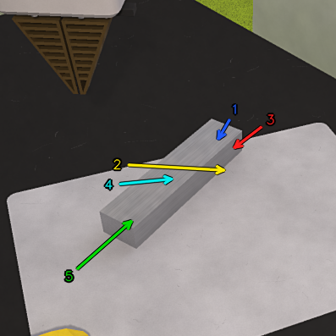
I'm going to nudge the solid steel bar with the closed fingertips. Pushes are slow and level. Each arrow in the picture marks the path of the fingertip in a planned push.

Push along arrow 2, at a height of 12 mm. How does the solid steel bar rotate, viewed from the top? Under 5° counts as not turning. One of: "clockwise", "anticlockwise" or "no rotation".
clockwise
